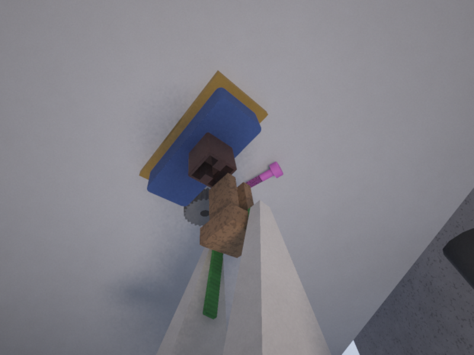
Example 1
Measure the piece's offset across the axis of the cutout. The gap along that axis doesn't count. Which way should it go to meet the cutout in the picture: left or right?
Left

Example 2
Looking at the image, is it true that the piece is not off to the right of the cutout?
No

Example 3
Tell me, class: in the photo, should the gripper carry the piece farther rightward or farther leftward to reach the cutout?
It should carry it farther leftward.

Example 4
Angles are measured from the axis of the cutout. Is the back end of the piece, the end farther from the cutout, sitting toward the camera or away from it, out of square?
Away from it

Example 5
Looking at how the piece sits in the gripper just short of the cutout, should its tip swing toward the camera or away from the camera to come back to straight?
Its tip should swing 3° away from the camera.

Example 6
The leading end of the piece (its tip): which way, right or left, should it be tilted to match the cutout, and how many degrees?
Left, 2°

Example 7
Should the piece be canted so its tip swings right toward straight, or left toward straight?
Left

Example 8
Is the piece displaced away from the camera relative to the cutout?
Yes

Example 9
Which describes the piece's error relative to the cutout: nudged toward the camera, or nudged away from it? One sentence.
It's nudged away from the camera.
